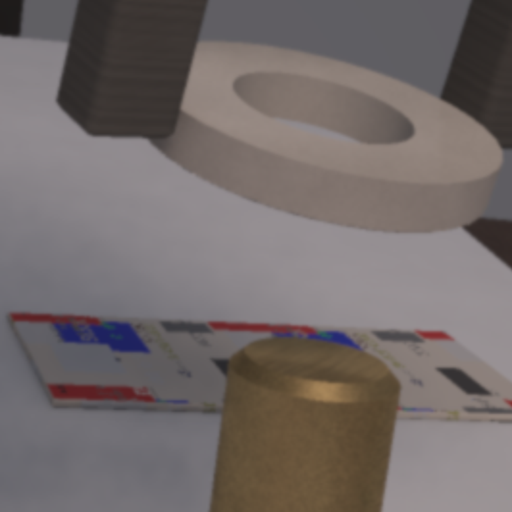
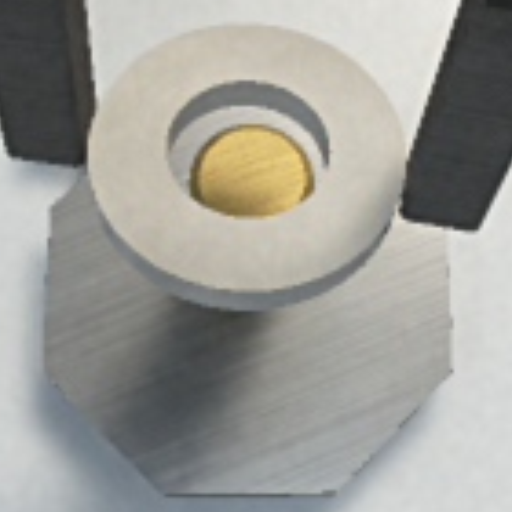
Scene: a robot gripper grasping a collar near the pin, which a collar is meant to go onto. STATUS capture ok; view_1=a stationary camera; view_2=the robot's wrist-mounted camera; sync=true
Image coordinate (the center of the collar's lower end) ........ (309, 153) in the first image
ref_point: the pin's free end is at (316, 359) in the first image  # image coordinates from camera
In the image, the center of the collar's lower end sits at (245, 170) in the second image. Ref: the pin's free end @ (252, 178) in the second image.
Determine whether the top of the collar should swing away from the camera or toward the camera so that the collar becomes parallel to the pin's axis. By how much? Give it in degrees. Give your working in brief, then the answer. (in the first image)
If it were straight, the collar would be seen about 80° from end-on
It's seen about 71° from end-on
Its top leans 80 - 71 = 9° toward the camera, so its bottom points away from the camera
Answer: 9° away
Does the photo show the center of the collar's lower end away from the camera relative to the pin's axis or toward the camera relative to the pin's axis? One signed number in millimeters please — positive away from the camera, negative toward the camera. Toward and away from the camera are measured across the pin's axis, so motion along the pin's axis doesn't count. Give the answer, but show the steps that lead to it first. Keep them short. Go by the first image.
The first image: bottom at (309, 153), pin at (316, 359)
The second image: bottom at (245, 170), pin at (252, 178)
Let g be the gap along the axis, d the offset away from the first image's camera, and s the offset to the right in the first image
s ≈ -5.0 mm
In the first image it looks 28.8 mm out along the axis: 0.96 g + 0.29 d = 28.8
In the second image it looks 1.2 mm out along the axis: 0.34 g - 0.7 d + 0.63 s = 1.2
Solving: g = 27.8 mm, d = 7.3 mm
Answer: 7.3
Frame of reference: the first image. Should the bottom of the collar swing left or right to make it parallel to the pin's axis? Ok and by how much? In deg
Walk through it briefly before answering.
Bottom at (309, 153)
10 mm back along its center line: (328, 88)
If it were straight, that would be at (319, 84)
The difference has a component of 9.9 px right
At about 7.19 px/mm, that's 9.9 / 7.19 = 1.4 mm
Its top leans asin(1.4 / 10) = 8° that way, so its bottom points left
Answer: 8° right
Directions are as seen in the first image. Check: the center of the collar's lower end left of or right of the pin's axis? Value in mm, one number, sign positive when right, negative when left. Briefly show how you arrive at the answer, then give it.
Bottom at (309, 153), pin at (316, 359)
Gap along the axis ≈ 27.9 mm
Pushed straight on, it lands at (283, 340)
Its miss has a component of 34.8 px left
Scale that way ≈ 7.03 px/mm
Offset = 34.8 / 7.03 = 5.0 mm
Answer: -5.0
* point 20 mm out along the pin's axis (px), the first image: (336, 222)
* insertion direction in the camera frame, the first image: [-0.10, 0.97, 0.22]
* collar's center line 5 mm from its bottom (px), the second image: (247, 154)
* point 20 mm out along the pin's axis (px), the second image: (256, 139)
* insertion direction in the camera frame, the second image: [-0.16, 0.16, 0.97]
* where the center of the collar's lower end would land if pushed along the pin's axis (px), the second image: (241, 220)
